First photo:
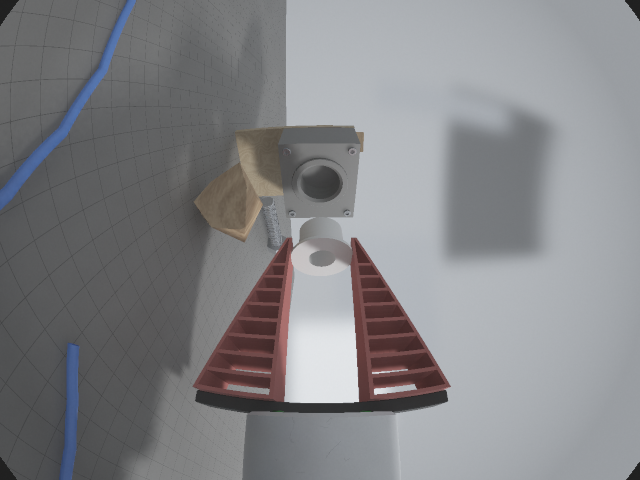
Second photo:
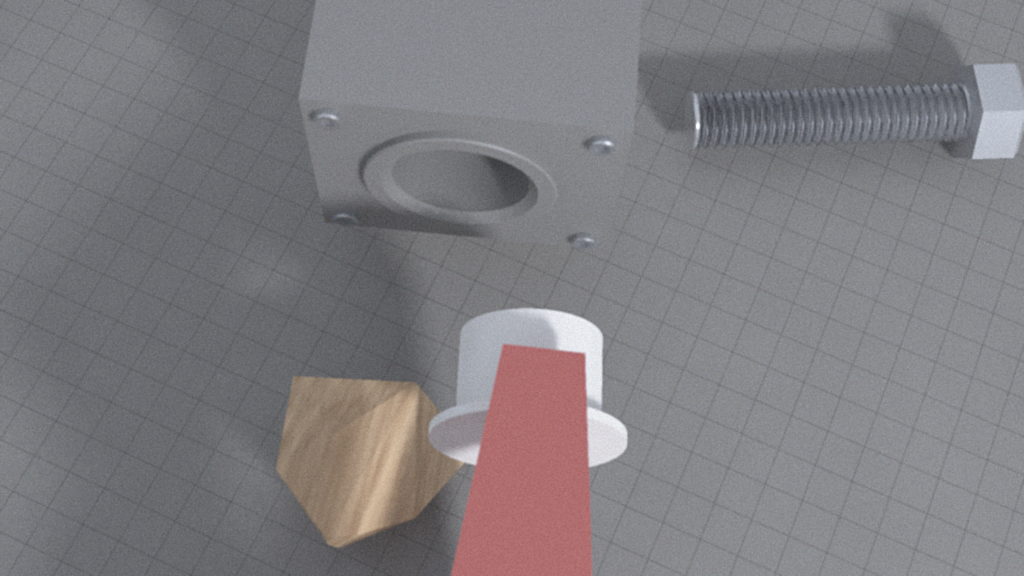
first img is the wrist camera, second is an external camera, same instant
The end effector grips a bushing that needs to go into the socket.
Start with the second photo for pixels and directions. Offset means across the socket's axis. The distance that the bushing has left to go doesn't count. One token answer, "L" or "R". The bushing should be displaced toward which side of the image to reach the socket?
L
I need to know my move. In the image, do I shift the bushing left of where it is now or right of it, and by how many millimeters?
Left of it, 18.1 mm
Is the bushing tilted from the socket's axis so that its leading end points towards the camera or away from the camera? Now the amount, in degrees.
away, 2°
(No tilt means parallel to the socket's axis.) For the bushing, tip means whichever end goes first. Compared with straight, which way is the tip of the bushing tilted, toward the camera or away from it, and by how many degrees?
Away from the camera, 2°
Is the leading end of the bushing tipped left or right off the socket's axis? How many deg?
left, 3°
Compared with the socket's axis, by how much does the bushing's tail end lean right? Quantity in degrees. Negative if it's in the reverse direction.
+3
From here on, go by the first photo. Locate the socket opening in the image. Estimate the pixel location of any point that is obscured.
[319, 184]
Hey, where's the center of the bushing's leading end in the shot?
[320, 232]
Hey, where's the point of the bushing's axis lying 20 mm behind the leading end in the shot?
[321, 255]
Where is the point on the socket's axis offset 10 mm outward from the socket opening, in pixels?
[320, 192]
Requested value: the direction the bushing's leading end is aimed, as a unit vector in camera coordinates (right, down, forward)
[-0.04, -0.75, 0.66]
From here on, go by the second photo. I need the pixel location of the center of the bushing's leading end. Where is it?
[531, 337]
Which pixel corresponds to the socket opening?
[459, 188]
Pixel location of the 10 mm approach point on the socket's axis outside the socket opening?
[454, 230]
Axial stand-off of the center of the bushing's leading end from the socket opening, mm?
32.3 mm
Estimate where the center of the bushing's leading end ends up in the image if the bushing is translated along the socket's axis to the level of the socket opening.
[544, 196]
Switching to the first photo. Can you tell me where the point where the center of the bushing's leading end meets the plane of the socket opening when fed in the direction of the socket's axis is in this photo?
[320, 203]
